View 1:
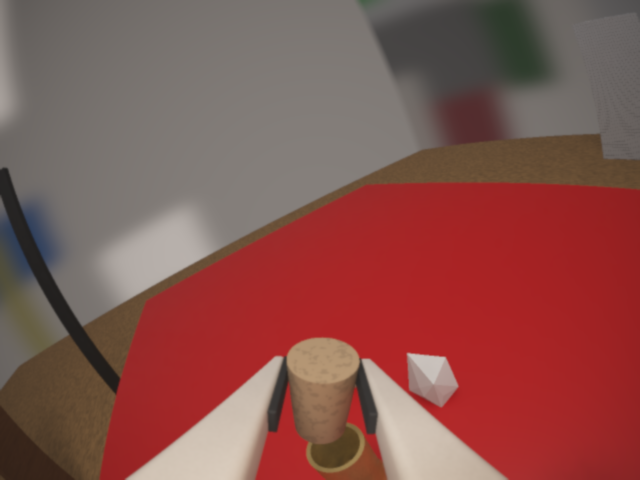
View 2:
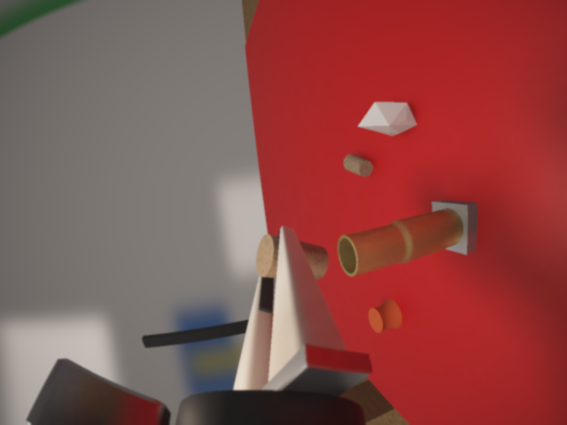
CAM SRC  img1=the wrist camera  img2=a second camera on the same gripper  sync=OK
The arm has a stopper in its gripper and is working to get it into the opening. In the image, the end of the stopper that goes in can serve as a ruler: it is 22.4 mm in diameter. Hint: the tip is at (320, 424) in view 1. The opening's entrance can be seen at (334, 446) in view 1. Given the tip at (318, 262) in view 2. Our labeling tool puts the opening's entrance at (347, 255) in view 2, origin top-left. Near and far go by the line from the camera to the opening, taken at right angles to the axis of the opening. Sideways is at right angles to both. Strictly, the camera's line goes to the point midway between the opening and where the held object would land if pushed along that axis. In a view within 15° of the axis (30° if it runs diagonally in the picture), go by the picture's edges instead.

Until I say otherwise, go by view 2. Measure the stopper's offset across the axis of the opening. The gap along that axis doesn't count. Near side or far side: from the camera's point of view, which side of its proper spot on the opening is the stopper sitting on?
Near side
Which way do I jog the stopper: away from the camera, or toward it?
away
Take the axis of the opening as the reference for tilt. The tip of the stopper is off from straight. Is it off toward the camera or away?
away
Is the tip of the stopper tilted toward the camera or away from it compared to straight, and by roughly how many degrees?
Away from the camera, 17°
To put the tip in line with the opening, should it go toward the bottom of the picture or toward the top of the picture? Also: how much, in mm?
0 mm
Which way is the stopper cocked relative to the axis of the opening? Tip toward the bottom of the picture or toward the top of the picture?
Down
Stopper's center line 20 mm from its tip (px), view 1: (321, 391)
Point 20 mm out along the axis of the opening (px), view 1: (317, 424)
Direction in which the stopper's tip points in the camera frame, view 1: [-0.03, 0.95, 0.30]
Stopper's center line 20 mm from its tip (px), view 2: (290, 258)
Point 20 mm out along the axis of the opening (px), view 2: (318, 262)
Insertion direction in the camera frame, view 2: [0.96, -0.16, 0.24]
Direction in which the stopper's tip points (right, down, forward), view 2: [0.89, 0.20, 0.42]
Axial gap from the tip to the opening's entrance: 21 mm
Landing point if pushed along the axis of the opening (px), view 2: (348, 255)
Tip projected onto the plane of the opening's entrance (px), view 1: (337, 447)
